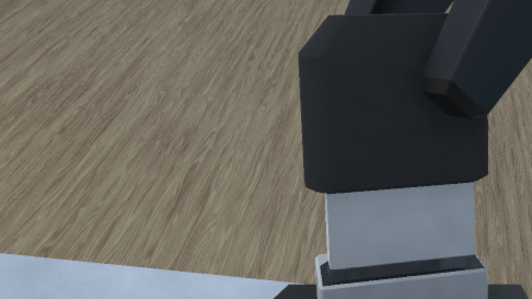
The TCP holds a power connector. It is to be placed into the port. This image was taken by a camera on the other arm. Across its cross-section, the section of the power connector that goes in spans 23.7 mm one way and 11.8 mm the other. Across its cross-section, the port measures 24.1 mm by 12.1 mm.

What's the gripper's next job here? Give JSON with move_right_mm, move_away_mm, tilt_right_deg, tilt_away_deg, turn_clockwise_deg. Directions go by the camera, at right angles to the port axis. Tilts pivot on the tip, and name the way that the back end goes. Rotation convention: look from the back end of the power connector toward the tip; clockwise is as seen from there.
{"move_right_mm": 0.0, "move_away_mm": 0.2, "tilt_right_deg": 0, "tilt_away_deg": 0, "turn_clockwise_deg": 0}
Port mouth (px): [398, 261]
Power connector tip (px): [398, 250]
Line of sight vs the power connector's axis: 70°
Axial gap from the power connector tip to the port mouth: 1.9 mm
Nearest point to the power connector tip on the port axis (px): [398, 250]
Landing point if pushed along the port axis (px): [398, 261]
